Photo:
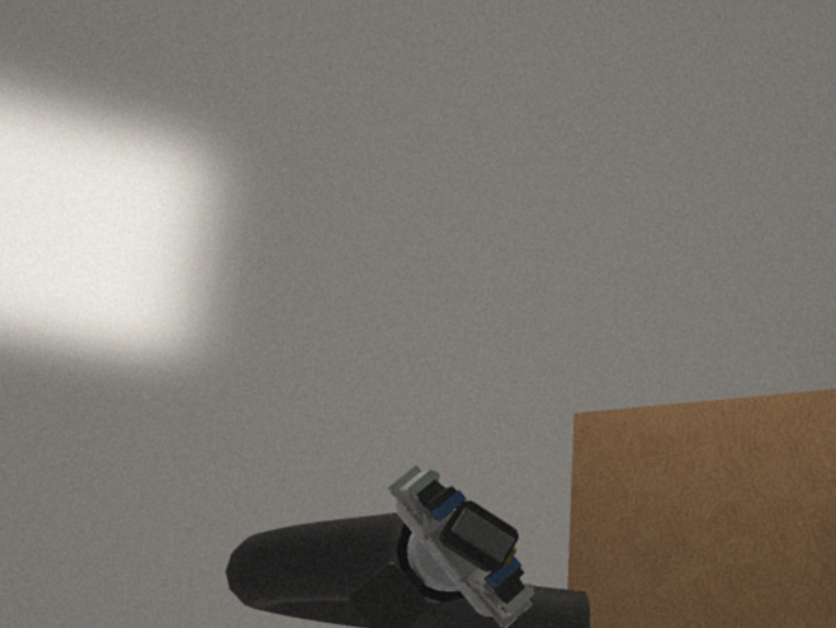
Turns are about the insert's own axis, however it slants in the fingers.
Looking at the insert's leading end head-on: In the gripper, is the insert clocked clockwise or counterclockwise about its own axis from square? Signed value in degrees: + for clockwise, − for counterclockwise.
-18

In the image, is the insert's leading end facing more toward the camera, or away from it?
toward
